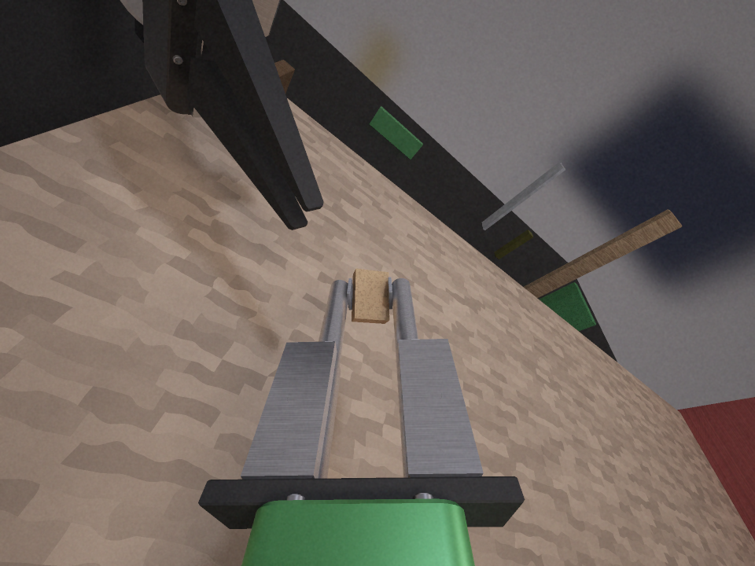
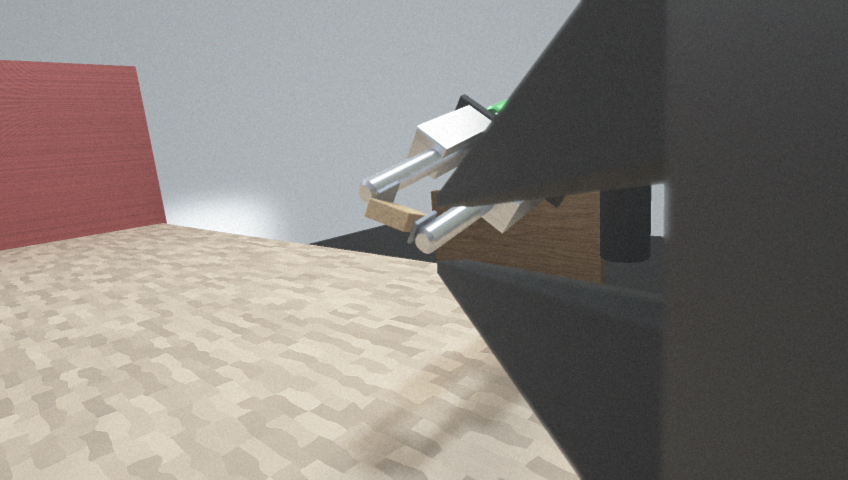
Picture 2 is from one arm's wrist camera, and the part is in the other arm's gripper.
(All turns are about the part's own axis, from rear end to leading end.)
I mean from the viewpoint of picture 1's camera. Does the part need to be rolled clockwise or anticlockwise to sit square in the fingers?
Anticlockwise

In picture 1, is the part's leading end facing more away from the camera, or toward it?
Away

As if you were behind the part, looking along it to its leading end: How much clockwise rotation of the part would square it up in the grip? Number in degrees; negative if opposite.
-18

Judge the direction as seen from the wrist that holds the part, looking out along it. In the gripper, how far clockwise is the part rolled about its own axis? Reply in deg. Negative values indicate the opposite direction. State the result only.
18
